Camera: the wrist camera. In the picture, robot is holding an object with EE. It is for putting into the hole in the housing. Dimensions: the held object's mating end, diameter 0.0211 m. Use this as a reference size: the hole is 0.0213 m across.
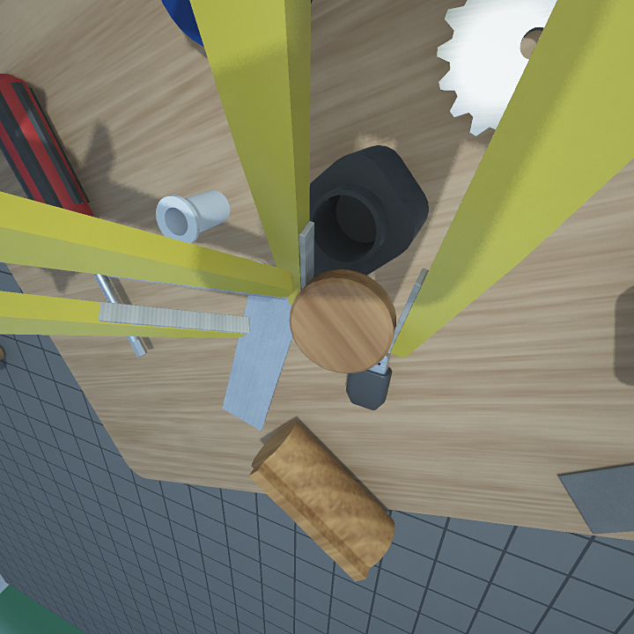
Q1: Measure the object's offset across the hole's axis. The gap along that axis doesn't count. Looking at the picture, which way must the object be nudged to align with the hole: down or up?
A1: Up
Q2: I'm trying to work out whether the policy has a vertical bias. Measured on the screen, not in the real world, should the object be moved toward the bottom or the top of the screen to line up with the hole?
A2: Top
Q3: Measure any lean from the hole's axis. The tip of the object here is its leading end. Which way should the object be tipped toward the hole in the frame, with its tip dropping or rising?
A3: rising
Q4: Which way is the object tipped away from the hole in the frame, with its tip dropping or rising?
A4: dropping
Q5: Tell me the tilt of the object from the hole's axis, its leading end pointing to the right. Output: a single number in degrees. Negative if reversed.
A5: -6
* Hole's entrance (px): x=343, y=229
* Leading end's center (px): x=356, y=297
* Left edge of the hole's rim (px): x=312, y=226
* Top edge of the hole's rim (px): x=344, y=195
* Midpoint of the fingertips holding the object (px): x=348, y=326
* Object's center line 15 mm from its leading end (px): x=345, y=317
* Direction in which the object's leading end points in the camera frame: [0.29, -0.43, 0.85]
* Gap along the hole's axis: 4.3 mm
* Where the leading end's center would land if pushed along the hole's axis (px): x=360, y=292
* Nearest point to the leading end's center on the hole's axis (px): x=338, y=233
